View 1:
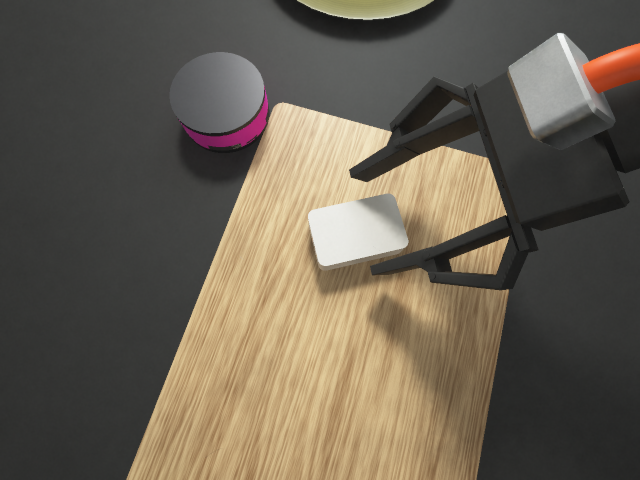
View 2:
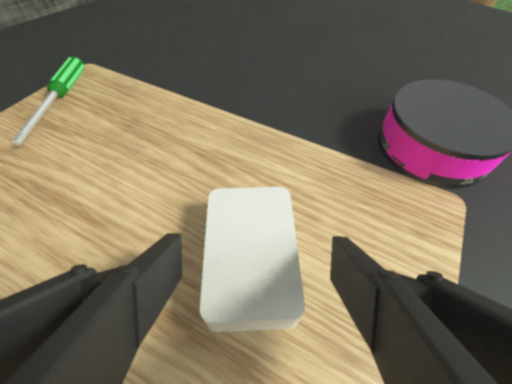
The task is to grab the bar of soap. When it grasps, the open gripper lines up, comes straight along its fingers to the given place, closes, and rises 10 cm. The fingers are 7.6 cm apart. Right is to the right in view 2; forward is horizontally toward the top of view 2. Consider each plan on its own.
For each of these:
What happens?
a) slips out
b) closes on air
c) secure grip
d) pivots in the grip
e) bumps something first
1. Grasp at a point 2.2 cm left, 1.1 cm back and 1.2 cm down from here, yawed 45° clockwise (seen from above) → a
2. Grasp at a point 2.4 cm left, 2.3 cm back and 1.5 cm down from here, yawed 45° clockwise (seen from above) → a
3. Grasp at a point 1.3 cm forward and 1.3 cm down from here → c
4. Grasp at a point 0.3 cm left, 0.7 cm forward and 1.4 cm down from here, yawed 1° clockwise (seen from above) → c
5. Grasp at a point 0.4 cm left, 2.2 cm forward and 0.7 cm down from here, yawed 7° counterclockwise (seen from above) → c
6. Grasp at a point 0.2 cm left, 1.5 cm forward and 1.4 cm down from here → c
